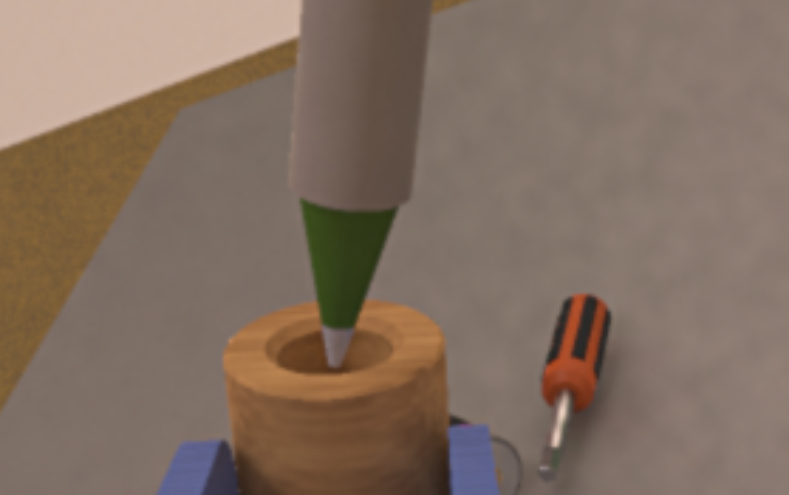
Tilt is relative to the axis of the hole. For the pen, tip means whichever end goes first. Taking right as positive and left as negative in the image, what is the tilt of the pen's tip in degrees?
-9°
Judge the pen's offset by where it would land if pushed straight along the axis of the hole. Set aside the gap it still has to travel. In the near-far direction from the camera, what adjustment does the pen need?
Move it farther from the camera.
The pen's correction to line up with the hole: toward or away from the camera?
Away
